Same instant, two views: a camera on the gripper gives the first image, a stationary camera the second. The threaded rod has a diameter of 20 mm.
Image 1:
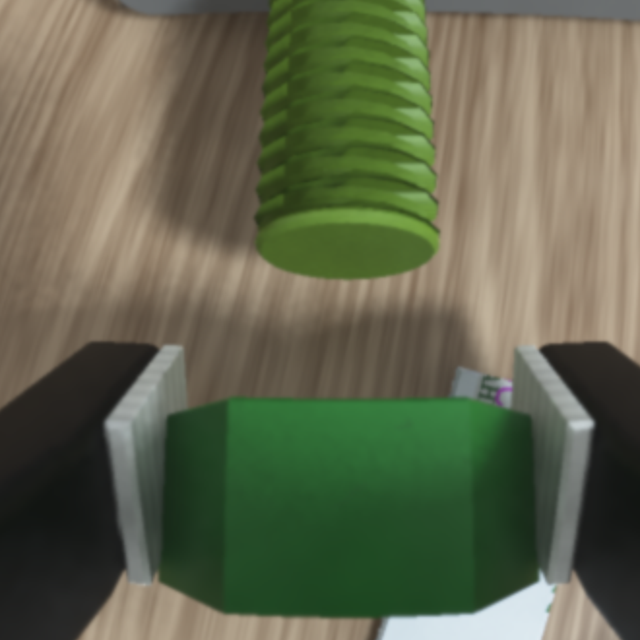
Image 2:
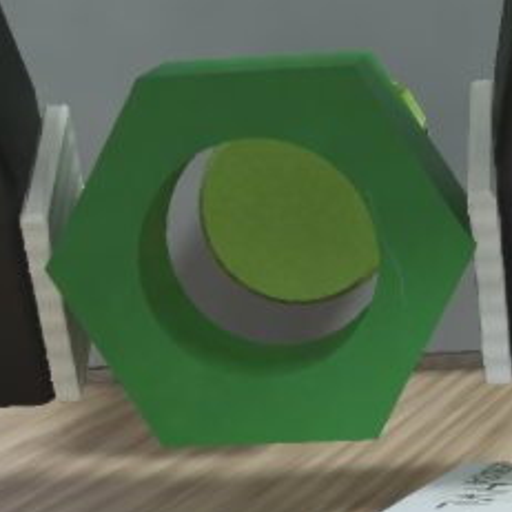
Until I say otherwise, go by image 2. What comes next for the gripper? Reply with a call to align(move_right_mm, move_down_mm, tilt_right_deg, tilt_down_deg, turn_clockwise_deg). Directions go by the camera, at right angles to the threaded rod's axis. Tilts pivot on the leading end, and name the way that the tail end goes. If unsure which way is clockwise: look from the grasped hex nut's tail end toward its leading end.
align(-0.2, -0.2, 0, 0, 0)
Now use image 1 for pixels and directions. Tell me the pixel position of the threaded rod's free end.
[347, 254]
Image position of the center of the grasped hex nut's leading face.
[349, 419]
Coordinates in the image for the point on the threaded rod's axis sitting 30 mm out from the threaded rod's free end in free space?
[347, 549]
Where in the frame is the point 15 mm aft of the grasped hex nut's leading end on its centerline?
[349, 570]
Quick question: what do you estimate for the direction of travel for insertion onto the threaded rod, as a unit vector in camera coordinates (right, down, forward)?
[0.00, -0.91, 0.40]
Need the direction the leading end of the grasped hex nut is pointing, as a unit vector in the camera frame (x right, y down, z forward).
[0.00, -0.91, 0.40]
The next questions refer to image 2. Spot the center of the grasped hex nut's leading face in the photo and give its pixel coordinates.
[279, 232]
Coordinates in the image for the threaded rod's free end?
[297, 207]
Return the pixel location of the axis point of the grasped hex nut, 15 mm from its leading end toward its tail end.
[260, 255]
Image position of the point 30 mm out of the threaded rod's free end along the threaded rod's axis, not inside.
[260, 250]
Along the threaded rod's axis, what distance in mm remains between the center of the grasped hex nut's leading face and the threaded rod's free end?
17.1 mm
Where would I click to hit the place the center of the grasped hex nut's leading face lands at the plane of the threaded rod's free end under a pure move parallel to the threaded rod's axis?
[299, 208]
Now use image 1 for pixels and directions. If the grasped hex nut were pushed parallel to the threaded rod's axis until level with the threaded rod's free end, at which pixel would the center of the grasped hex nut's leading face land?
[349, 254]
